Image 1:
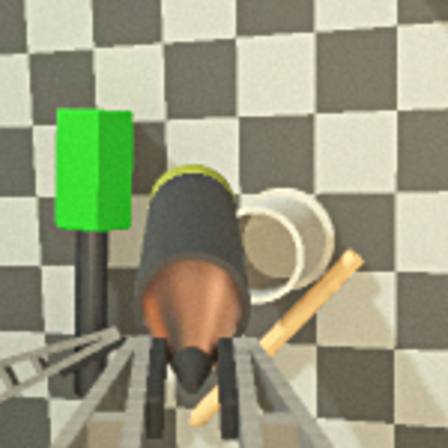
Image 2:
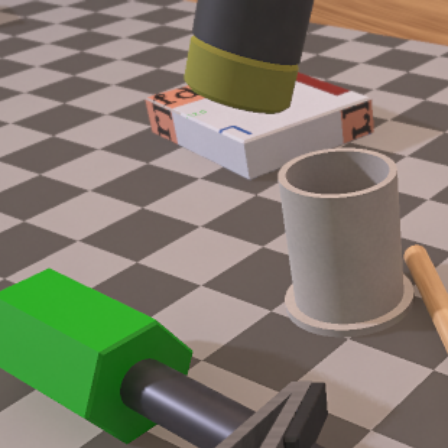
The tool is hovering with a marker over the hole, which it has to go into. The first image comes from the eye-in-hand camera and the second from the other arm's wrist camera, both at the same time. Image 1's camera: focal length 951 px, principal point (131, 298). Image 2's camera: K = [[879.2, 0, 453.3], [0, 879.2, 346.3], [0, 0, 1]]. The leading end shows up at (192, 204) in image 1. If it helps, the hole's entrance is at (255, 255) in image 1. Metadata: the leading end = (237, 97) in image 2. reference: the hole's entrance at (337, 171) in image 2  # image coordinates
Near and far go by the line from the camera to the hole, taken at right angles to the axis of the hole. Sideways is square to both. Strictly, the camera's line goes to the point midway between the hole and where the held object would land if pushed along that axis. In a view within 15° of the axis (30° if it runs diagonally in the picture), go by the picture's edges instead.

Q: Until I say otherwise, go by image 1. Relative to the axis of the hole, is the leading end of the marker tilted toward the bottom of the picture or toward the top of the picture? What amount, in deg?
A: 16° up

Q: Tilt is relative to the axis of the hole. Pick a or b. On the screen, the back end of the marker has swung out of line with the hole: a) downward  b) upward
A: a

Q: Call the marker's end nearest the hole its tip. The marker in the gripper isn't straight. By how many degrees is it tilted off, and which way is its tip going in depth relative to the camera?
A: 12°, tip away from the camera

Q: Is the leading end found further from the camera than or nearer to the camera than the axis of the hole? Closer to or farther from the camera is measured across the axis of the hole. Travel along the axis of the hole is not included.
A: further

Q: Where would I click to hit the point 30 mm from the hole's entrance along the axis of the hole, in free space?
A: (217, 277)

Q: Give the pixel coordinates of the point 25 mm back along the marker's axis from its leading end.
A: (192, 240)

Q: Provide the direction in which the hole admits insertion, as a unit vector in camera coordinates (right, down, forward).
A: [0.37, -0.18, 0.91]

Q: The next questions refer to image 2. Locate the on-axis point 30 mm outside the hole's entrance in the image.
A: (321, 1)

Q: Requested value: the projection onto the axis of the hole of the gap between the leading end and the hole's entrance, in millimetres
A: 14.8

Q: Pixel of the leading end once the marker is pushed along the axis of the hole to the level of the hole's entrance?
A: (249, 176)

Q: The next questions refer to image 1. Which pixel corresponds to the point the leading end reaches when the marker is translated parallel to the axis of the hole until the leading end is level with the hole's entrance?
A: (212, 198)
